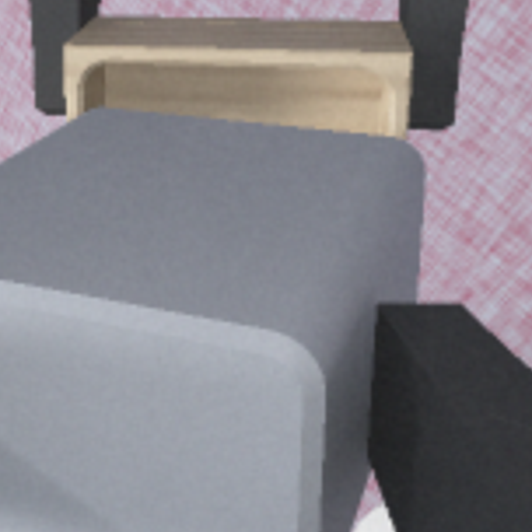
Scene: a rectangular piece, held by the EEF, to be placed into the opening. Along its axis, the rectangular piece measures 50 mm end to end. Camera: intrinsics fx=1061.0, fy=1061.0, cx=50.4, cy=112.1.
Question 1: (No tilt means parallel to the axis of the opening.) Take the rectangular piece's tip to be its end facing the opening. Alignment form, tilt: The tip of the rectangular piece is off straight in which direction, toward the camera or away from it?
The tip is off straight by 3° toward the camera.
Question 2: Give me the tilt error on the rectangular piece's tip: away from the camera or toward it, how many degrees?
Toward the camera, 3°
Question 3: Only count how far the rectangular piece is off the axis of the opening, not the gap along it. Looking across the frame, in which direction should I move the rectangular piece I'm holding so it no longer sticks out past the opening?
To the left.
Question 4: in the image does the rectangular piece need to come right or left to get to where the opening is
left
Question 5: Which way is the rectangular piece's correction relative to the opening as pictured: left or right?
Left
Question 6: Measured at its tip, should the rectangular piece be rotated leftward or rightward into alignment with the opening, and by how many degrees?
Leftward, 12°
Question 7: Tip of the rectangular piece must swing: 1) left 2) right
1
